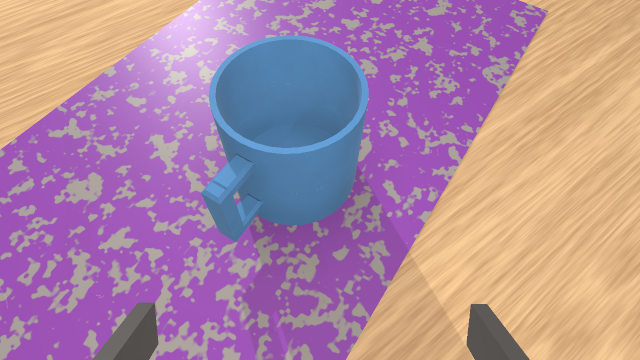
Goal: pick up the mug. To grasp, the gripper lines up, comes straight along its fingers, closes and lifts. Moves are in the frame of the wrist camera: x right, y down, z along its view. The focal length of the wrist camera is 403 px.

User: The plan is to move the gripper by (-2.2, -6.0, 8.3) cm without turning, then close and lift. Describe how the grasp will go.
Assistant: It's held firmly, and lifts cleanly.

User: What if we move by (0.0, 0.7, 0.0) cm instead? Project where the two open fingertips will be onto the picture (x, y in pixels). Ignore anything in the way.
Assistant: (156, 344) and (468, 345)

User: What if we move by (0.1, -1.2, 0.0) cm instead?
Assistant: (159, 286) and (470, 287)

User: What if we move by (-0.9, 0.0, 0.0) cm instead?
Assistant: (129, 323) and (441, 324)

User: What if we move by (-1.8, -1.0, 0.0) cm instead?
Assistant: (103, 294) and (415, 295)

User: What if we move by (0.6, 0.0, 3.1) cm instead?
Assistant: (201, 296) and (454, 297)
